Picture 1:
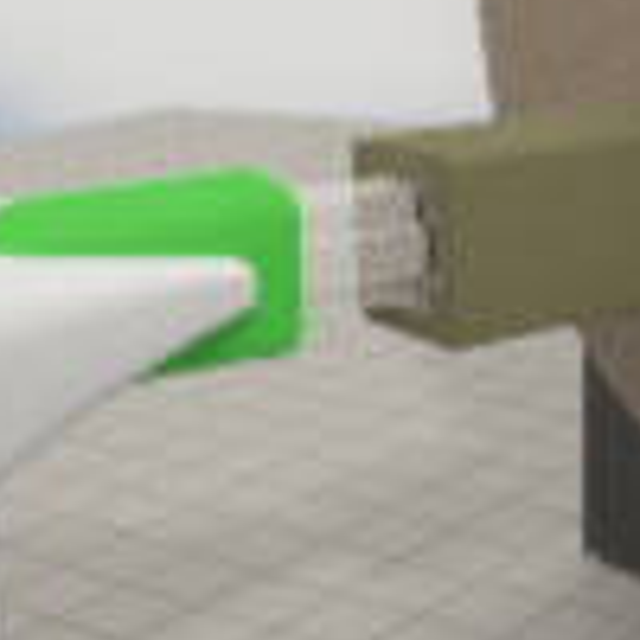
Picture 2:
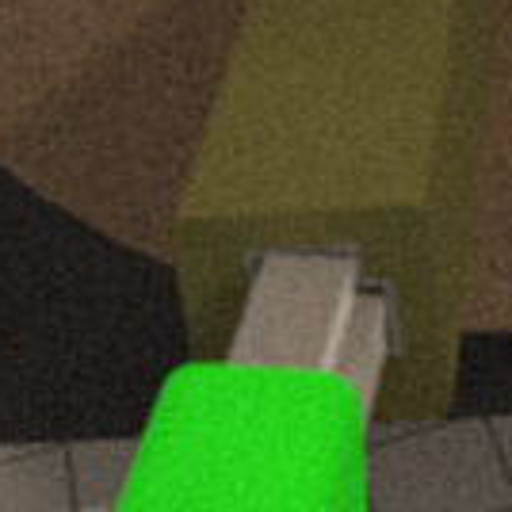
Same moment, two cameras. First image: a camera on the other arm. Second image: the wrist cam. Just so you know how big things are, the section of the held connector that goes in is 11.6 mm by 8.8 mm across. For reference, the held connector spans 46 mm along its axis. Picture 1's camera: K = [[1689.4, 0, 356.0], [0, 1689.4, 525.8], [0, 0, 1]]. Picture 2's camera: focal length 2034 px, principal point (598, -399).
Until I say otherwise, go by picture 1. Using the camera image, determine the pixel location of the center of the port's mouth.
(403, 243)

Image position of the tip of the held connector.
(401, 237)

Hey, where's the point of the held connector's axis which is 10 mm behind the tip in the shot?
(317, 251)

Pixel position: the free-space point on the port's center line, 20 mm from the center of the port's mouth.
(236, 274)

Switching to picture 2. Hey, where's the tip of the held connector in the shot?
(313, 316)

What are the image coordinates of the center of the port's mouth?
(312, 320)

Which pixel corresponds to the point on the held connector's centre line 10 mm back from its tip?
(284, 410)

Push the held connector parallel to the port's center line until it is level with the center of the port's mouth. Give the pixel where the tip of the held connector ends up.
(314, 313)

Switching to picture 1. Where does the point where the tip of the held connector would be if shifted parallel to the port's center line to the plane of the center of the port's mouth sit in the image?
(404, 237)

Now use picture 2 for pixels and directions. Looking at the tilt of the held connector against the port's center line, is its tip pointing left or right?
Right

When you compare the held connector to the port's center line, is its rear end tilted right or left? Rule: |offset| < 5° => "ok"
ok

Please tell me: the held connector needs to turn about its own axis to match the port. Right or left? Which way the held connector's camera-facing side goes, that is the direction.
Left

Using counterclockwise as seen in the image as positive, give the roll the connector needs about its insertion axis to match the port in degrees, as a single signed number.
5.1

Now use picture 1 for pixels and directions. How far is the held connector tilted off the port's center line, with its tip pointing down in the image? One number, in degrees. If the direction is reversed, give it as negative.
0.9
